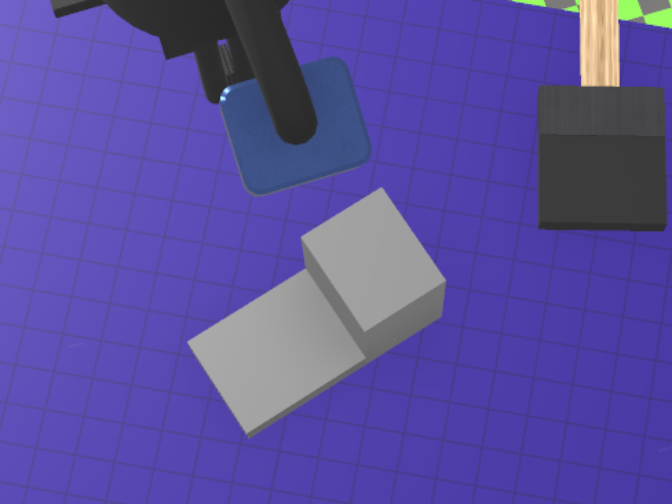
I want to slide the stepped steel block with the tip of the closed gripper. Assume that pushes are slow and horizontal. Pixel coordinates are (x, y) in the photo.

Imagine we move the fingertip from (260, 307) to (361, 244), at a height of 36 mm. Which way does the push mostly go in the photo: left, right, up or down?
right

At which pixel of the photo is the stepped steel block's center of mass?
(350, 296)

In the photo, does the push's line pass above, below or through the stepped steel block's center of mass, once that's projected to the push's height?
Above it

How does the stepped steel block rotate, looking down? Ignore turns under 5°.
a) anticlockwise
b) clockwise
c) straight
b
